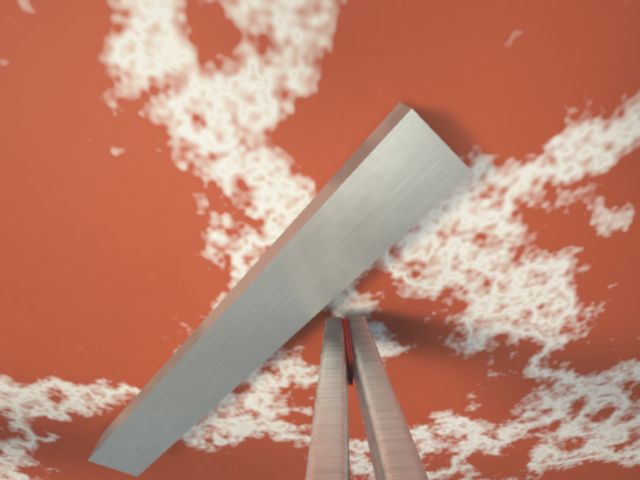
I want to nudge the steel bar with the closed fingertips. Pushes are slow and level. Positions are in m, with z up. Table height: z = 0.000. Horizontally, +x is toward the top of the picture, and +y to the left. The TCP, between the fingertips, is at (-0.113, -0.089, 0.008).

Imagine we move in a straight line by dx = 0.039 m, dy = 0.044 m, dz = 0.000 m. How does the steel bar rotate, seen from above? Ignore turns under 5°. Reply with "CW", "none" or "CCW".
CCW
